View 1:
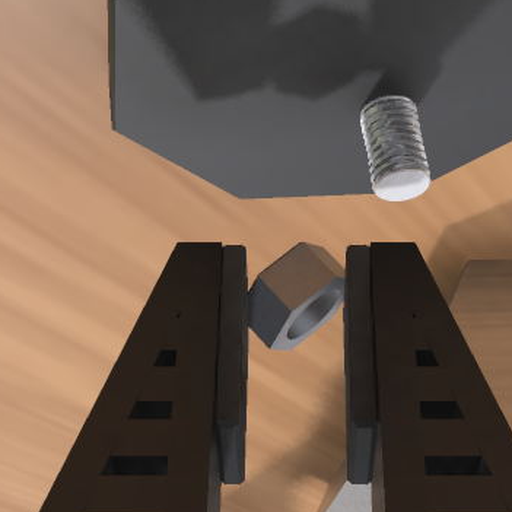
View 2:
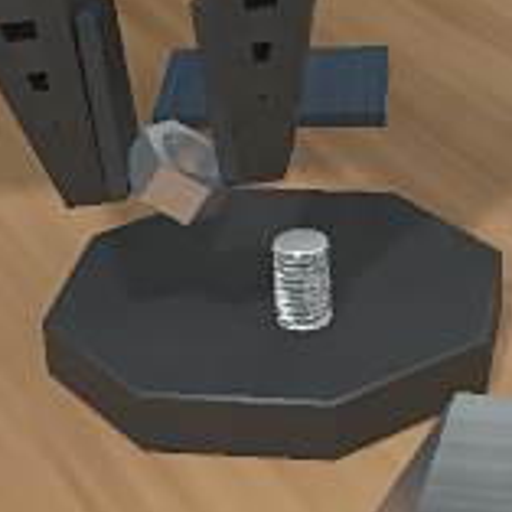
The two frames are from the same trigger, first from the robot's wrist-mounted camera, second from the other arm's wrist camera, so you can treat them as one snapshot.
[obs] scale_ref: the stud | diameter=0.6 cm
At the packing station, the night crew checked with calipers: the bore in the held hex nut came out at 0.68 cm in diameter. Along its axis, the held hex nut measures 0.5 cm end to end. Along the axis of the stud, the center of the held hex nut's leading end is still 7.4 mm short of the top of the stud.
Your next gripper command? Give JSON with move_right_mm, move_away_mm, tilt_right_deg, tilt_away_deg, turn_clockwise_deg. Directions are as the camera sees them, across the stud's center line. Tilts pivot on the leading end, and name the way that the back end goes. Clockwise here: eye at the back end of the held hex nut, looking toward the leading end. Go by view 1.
{"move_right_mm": 13.5, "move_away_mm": -1.0, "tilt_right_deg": -33, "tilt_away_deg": -8, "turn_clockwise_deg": 0}
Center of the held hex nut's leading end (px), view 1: (278, 278)
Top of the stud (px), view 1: (402, 186)
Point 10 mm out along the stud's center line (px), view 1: (419, 274)
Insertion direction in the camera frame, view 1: [-0.12, -0.87, 0.48]
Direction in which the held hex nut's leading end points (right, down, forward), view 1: [-0.66, -0.68, 0.32]
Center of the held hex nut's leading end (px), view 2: (166, 191)
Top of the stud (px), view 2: (300, 241)
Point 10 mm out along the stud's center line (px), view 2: (296, 154)
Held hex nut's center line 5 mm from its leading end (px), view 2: (191, 155)
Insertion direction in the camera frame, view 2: [0.02, 0.92, 0.40]
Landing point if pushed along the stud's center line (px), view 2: (171, 254)
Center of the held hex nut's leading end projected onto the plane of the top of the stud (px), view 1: (270, 214)
